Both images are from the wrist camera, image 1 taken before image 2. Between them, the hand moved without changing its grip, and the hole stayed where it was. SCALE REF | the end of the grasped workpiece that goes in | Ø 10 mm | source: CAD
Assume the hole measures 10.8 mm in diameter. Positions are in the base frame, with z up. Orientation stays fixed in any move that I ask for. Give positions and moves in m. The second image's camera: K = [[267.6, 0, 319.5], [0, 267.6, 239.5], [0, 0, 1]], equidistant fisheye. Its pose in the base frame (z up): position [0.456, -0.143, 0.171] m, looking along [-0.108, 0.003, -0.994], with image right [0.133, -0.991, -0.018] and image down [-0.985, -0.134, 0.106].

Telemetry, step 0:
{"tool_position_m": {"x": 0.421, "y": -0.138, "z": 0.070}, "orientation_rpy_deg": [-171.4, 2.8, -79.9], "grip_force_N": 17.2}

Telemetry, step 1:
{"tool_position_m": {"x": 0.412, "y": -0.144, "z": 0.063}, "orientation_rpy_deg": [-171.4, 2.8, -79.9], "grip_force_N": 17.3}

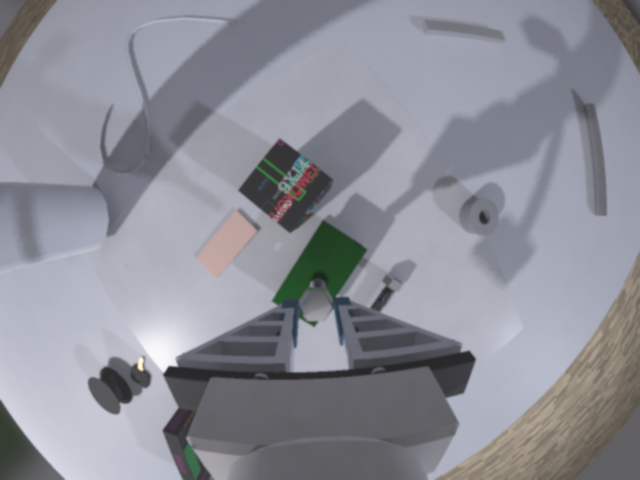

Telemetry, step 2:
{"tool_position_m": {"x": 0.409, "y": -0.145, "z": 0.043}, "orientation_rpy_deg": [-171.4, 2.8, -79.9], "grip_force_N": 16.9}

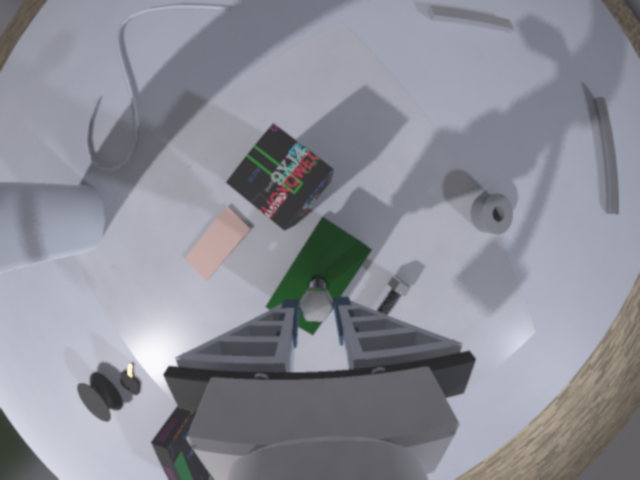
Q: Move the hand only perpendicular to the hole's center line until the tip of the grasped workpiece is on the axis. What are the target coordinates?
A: {"x": 0.409, "y": -0.145, "z": 0.043}
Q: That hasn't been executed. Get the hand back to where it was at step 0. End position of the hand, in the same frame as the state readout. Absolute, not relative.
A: {"x": 0.421, "y": -0.138, "z": 0.070}
